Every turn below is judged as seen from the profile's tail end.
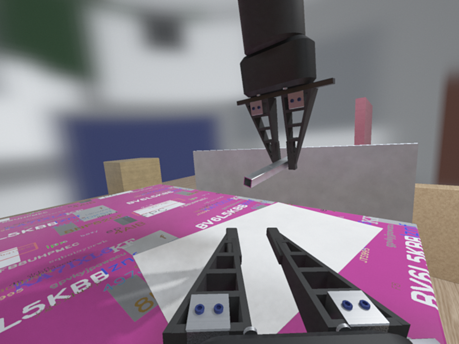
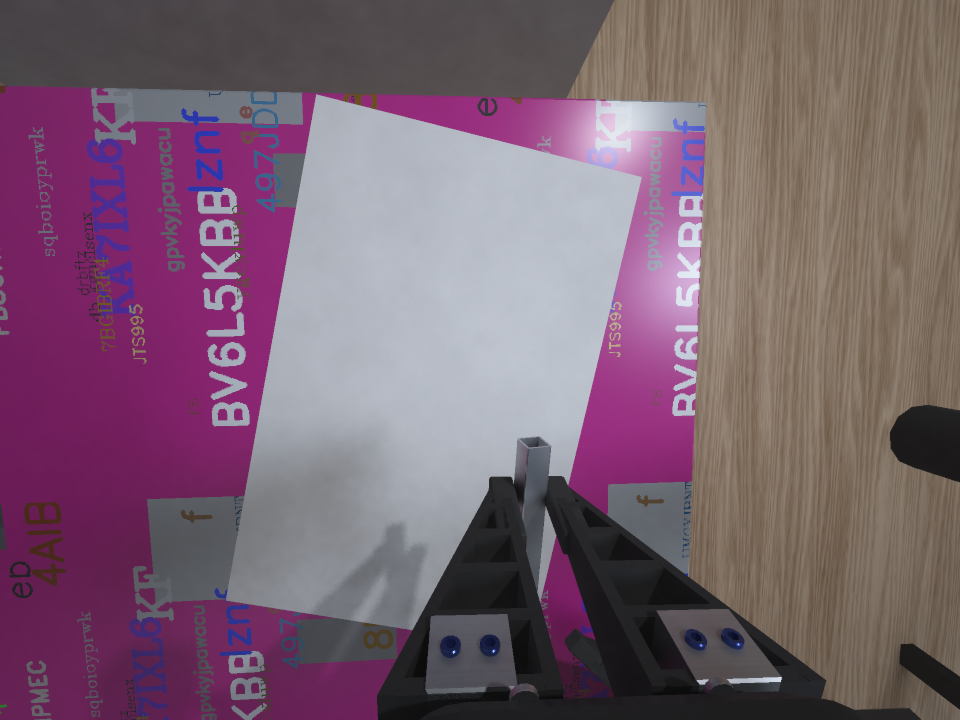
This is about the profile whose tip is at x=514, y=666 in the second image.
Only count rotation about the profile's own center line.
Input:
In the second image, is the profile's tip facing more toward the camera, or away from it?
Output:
away
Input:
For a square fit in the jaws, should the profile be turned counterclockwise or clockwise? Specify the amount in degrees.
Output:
16° clockwise
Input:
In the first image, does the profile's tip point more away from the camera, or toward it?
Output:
toward
